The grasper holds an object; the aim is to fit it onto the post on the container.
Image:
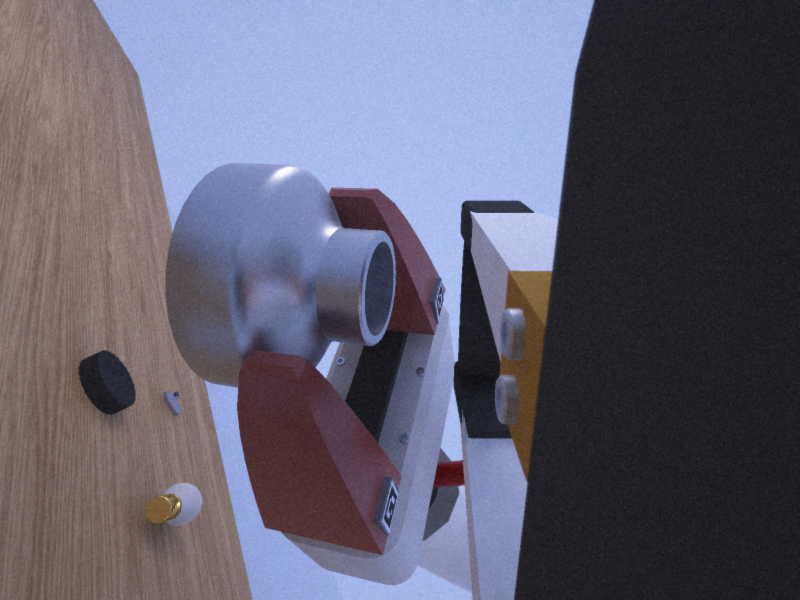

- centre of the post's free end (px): (380, 288)
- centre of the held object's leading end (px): (461, 306)
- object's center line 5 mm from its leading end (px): (477, 307)
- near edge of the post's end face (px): (362, 286)
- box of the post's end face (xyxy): [361, 233, 395, 343]
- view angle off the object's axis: 89°
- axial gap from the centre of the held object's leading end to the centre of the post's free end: 27.8 mm
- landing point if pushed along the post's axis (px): (379, 298)
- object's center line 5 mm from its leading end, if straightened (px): (477, 308)
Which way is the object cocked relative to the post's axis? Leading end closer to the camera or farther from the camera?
closer
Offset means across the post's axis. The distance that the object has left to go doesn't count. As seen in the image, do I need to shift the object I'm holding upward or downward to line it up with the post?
upward
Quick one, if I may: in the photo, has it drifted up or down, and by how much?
Down, 3.2 mm
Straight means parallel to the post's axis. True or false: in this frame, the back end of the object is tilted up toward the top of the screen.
True
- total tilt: 7°
